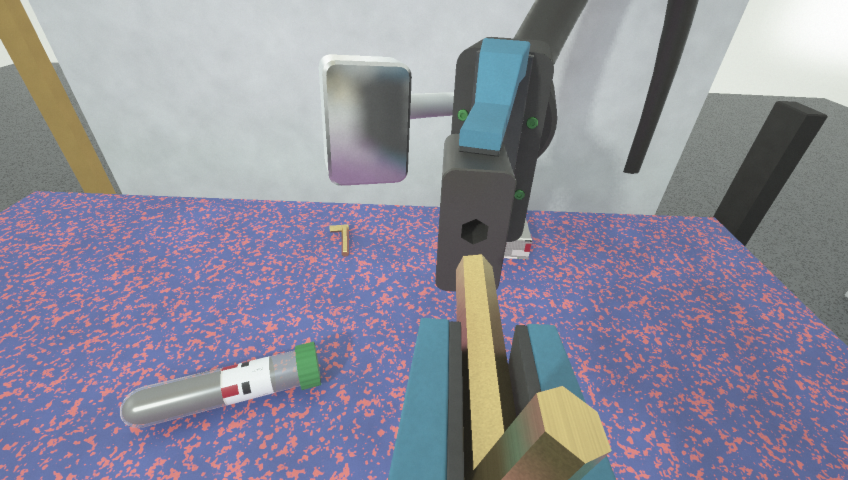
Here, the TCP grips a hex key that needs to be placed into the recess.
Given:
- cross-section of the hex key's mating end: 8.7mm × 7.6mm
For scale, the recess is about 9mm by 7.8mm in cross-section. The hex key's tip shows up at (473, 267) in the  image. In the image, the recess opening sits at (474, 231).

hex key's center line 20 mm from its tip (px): (479, 325)
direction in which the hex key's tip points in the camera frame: [0.03, -0.50, 0.87]
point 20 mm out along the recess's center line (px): (478, 272)
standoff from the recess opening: 24.4 mm
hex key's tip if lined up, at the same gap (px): (479, 282)
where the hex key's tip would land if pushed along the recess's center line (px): (470, 218)

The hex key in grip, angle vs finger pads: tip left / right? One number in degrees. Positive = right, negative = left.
0

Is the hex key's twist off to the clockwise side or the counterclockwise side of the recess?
clockwise

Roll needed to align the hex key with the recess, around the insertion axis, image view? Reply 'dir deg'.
ccw 19

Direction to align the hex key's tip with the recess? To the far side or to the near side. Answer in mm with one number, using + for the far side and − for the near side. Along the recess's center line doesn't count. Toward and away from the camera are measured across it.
4.8

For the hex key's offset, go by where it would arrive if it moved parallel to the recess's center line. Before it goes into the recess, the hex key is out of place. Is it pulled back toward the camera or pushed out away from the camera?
Pulled back

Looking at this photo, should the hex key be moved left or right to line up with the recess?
It should be moved right.

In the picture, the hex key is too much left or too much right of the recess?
Too much left
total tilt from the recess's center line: 1°
